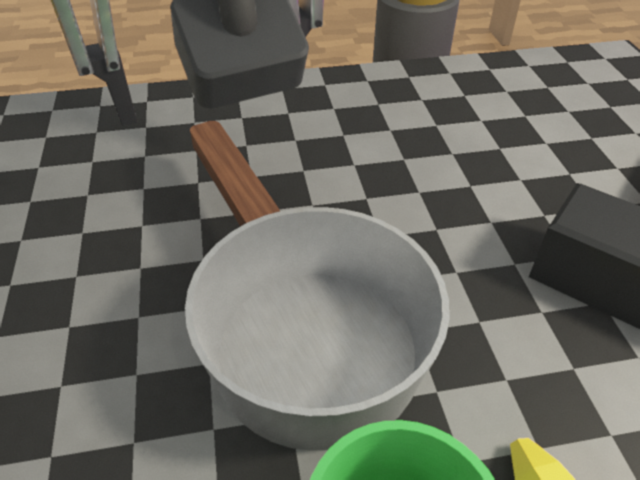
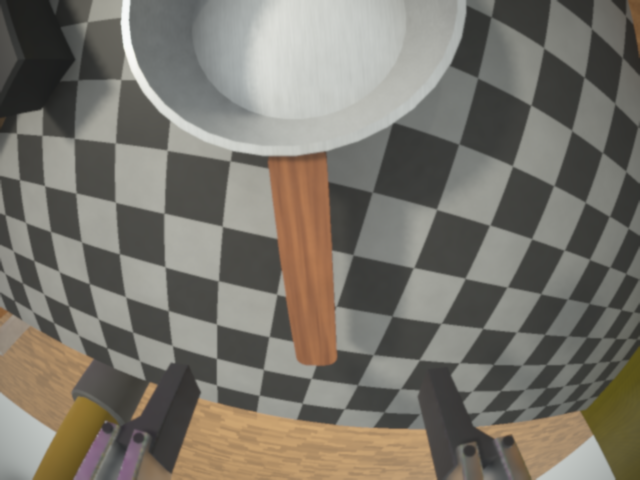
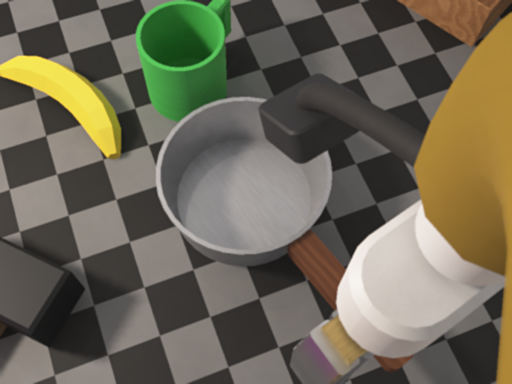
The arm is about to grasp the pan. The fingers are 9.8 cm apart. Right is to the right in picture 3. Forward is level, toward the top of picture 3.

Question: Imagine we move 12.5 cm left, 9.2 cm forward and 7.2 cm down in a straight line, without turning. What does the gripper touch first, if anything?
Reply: The pan
